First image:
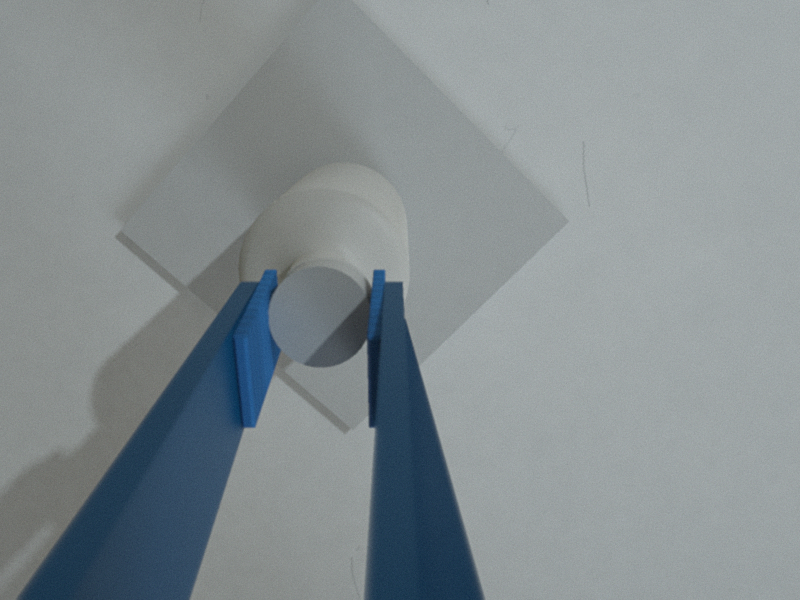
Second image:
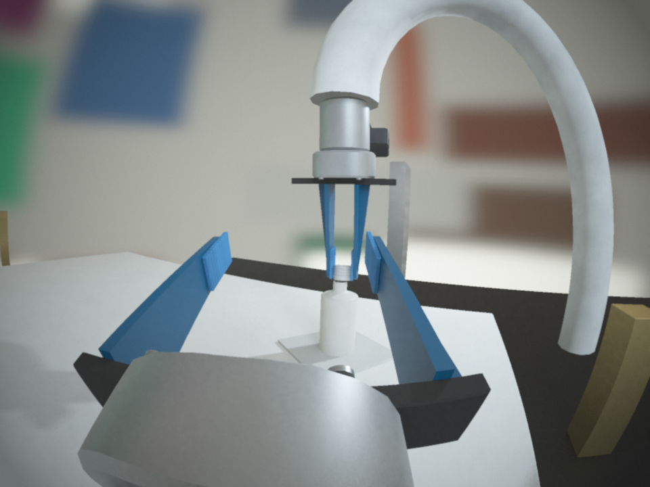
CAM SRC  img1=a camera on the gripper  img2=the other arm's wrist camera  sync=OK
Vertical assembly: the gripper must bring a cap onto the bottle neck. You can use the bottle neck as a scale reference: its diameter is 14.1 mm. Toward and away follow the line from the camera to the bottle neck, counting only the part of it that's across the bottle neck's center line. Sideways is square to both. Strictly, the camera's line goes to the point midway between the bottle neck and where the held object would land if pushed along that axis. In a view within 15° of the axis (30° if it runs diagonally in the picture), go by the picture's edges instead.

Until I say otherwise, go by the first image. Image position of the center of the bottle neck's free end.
(316, 292)
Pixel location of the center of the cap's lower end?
(328, 303)
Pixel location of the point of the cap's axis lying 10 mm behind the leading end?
(322, 312)
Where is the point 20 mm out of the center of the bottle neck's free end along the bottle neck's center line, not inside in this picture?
(303, 323)
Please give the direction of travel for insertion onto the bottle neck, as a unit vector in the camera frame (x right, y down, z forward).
[0.00, -0.28, 0.96]
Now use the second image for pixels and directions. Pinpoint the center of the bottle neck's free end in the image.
(340, 281)
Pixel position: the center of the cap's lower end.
(342, 279)
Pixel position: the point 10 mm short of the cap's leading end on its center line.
(343, 269)
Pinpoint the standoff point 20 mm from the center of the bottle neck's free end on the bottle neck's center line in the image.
(341, 261)
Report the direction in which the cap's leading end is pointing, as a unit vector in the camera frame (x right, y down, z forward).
[-0.06, 1.00, -0.01]
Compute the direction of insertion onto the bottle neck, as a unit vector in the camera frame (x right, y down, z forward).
[-0.04, 0.99, 0.10]
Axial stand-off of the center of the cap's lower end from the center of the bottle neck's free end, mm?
2.2 mm
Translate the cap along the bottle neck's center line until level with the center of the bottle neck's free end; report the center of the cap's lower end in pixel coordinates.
(342, 281)
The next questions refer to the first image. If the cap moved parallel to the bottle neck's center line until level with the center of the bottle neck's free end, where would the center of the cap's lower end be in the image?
(329, 300)
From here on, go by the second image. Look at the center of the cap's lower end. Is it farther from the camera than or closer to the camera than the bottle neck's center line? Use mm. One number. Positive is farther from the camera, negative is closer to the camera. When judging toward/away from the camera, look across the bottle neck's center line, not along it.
-2.1
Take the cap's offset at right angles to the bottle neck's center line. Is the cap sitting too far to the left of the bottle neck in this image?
No
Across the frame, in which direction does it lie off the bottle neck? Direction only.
right
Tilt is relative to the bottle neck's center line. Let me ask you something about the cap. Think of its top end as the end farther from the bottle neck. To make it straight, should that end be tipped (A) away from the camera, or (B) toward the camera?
B
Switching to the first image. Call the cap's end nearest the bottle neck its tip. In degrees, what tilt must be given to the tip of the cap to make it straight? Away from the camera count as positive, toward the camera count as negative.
-6°
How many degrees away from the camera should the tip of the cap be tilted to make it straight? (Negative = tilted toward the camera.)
-6°
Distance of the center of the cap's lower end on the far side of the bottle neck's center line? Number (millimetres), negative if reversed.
0.5
